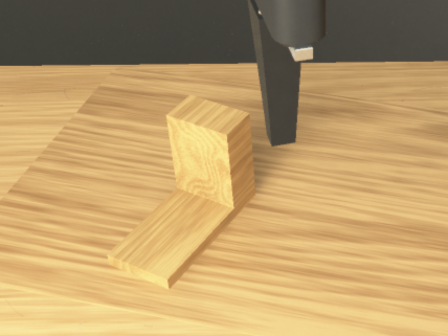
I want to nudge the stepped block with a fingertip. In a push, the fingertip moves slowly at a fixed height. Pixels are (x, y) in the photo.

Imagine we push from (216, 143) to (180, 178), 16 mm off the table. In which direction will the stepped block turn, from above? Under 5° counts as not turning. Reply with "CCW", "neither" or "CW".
CCW
